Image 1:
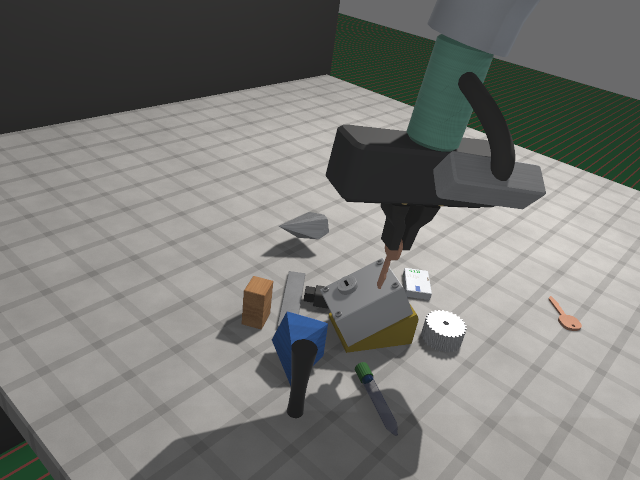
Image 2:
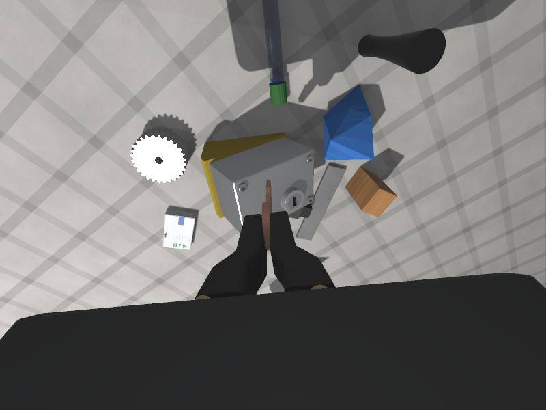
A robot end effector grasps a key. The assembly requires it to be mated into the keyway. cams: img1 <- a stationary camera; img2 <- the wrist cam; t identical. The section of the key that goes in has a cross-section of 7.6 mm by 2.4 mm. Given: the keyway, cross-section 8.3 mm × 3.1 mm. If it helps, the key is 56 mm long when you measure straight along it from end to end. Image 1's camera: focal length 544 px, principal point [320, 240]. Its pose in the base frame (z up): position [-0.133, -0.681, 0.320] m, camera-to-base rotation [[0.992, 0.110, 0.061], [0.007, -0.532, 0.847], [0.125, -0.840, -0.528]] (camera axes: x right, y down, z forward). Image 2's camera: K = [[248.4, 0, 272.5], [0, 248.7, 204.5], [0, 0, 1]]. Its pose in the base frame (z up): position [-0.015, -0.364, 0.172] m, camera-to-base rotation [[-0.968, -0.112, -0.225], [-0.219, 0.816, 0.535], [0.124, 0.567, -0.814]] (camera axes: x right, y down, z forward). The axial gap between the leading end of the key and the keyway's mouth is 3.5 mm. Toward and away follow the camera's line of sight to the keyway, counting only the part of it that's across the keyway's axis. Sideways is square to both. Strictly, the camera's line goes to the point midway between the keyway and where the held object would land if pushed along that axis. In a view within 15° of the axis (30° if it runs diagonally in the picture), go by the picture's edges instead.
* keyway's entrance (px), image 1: [346, 283]
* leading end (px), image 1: [379, 288]
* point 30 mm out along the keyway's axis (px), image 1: [336, 261]
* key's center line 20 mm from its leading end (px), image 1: [385, 269]
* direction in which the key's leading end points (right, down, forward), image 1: [-0.23, 0.84, 0.49]
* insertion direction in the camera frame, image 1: [0.34, 0.71, 0.62]
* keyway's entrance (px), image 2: [294, 201]
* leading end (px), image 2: [268, 181]
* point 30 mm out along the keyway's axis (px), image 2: [322, 220]
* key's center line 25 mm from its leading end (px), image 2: [268, 203]
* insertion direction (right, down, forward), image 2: [-0.57, -0.43, 0.70]
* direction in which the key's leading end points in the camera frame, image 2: [-0.01, -0.58, 0.81]
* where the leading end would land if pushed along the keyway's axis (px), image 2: [265, 179]
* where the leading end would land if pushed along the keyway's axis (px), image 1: [380, 290]
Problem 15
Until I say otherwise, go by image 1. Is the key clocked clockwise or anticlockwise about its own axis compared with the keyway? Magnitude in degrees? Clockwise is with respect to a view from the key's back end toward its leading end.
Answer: Unclear from this view: somewhere between 23° clockwise and 5° anticlockwise. A closer look or another angle would help.
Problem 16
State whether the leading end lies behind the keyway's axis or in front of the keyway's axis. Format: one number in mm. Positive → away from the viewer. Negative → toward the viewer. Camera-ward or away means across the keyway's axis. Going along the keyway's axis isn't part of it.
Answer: -26.5
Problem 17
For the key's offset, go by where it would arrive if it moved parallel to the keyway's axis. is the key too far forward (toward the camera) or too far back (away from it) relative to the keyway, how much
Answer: too far forward, 26.5 mm
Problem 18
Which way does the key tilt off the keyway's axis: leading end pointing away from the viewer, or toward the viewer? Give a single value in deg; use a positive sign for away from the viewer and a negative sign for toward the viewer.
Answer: -4
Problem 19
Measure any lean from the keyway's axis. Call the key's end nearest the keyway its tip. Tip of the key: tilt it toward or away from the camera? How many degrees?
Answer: Away, 4°
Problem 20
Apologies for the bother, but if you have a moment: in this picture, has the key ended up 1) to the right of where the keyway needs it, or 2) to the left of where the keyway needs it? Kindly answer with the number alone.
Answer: 1
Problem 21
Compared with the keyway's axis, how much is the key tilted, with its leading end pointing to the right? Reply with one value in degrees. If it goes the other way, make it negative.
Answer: -34
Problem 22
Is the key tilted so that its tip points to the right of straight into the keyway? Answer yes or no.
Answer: no
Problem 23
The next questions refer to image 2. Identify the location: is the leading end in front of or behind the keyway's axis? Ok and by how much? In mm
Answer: in front, 36.8 mm
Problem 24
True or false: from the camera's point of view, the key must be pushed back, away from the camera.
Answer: True
